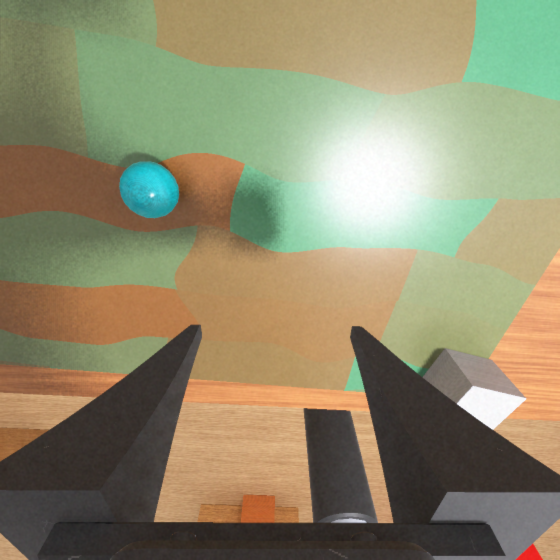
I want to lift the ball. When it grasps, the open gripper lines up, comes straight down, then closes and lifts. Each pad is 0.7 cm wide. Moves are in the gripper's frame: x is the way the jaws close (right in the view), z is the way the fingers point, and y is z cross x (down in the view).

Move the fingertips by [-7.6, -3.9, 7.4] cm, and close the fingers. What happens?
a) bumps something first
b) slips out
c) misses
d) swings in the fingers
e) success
e

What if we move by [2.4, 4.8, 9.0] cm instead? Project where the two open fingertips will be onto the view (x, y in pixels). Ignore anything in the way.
[264, 305] and [347, 306]

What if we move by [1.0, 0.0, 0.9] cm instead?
[226, 318] and [367, 319]

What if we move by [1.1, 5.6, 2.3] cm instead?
[239, 378] and [348, 379]

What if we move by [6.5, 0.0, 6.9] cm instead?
[325, 264] and [425, 265]
